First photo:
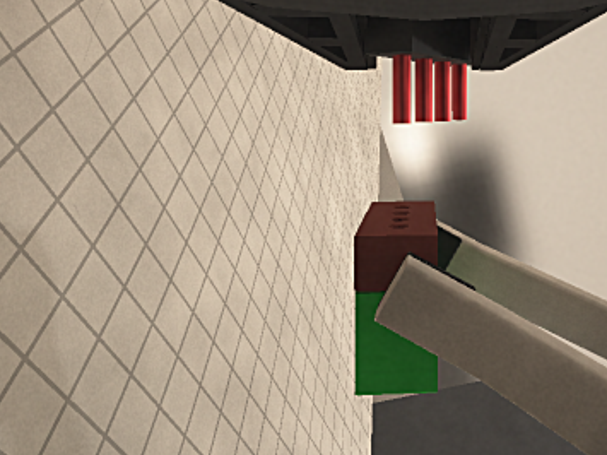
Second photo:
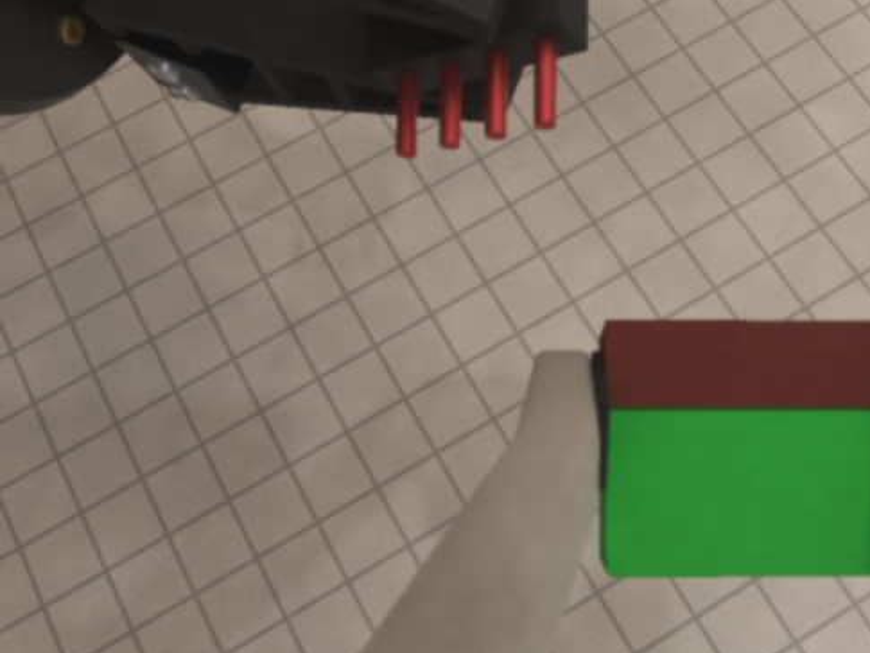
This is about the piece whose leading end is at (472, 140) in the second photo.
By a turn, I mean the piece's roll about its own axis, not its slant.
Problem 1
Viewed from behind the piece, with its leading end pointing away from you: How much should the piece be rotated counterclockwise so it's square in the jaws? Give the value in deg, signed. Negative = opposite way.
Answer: 28
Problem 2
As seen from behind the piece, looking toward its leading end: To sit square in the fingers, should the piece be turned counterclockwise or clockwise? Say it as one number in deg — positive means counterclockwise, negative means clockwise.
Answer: 28
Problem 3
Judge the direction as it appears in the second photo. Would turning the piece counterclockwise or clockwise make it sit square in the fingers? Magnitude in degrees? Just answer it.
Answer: Clockwise, 28°
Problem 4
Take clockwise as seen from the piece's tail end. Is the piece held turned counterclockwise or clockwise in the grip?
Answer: Clockwise
